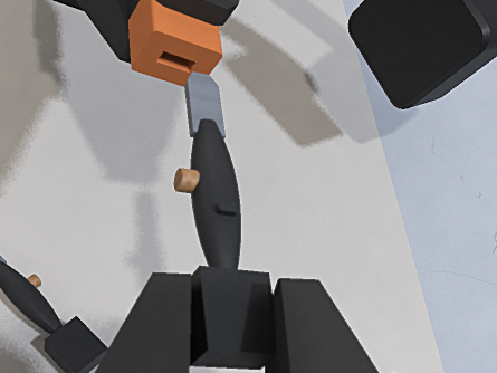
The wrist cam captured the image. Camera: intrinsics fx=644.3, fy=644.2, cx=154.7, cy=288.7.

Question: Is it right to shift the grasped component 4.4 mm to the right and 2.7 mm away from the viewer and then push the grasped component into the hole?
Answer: Not yet. That move goes the wrong way. Roll the grasped component 8° clockwise, as seen from its back end. Shift the grasped component 4.4 mm to the left and 2.7 mm away from the viewer. Then push it straight in.
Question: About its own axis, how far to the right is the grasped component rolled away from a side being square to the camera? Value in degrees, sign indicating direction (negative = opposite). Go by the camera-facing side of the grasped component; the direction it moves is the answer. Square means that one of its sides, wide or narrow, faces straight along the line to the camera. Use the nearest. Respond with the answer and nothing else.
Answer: 28
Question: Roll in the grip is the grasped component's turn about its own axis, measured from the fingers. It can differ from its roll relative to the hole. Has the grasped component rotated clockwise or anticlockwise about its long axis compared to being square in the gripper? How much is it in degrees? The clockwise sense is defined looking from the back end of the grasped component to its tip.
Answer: Clockwise, 19°
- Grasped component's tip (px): (200, 75)
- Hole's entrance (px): (176, 62)
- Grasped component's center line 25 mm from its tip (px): (212, 178)
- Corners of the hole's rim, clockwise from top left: (163, 52), (195, 63), (189, 71), (157, 61)
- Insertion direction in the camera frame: [-0.06, -0.90, 0.43]
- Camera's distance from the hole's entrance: 14.3 cm
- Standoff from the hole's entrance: 7.0 mm
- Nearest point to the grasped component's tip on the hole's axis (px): (179, 87)
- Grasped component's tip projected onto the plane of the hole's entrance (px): (197, 49)
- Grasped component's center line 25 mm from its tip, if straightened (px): (212, 178)
